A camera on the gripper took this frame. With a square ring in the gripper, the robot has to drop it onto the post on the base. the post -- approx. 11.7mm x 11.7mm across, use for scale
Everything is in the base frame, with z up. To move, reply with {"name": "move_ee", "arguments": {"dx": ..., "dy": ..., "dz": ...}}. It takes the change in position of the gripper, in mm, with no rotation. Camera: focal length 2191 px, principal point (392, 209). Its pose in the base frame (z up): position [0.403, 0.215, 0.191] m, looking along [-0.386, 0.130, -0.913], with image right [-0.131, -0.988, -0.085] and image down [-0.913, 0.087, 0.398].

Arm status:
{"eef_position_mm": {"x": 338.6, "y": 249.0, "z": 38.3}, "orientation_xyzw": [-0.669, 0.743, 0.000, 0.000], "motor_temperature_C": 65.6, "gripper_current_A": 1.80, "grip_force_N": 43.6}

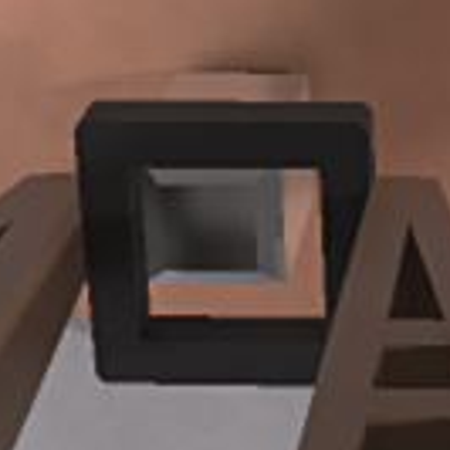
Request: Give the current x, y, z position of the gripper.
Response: {"x": 338.6, "y": 249.0, "z": 38.3}
